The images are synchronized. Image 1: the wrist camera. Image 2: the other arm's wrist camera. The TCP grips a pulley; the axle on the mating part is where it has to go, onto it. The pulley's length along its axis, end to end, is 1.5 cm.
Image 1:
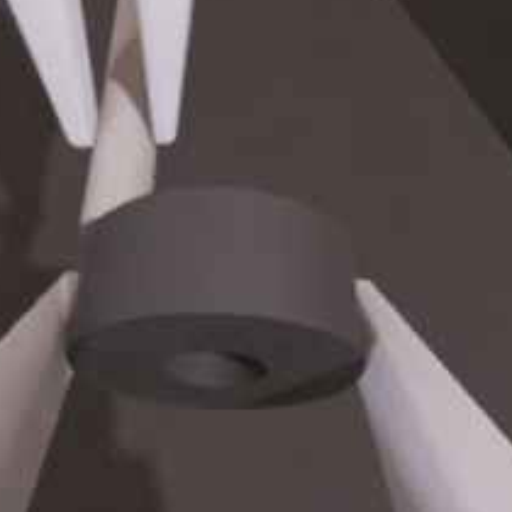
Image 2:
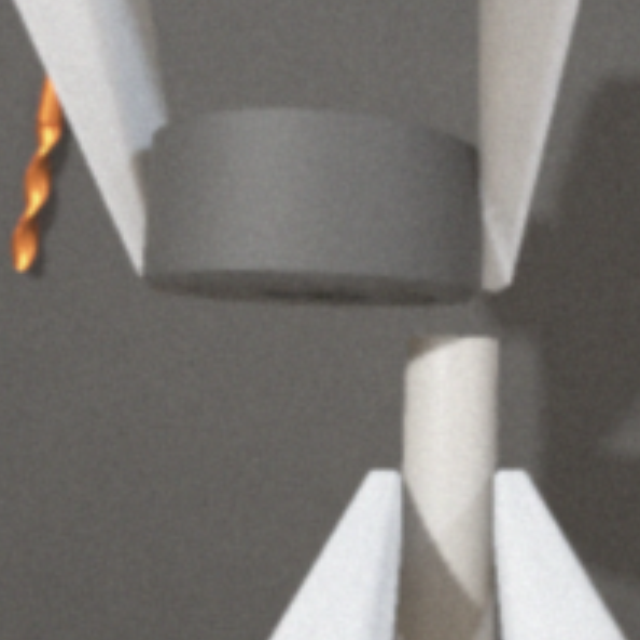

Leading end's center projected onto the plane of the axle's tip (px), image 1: (217, 225)
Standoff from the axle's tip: 4 mm
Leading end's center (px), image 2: (314, 295)
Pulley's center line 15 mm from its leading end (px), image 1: (214, 366)
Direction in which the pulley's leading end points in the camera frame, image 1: [0.04, -0.78, 0.63]
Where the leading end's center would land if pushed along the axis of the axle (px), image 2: (312, 333)
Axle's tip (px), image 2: (452, 338)

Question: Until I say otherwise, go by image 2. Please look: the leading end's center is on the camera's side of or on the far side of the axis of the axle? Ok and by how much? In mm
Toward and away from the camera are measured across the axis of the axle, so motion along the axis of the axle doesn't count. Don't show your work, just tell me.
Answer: Camera's side, 1 mm
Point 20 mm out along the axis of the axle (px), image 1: (94, 378)
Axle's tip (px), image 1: (113, 234)
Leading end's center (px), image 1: (217, 252)

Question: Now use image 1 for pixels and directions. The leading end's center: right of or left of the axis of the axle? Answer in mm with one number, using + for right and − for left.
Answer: 14

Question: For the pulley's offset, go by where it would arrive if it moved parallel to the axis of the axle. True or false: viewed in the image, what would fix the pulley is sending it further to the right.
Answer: False
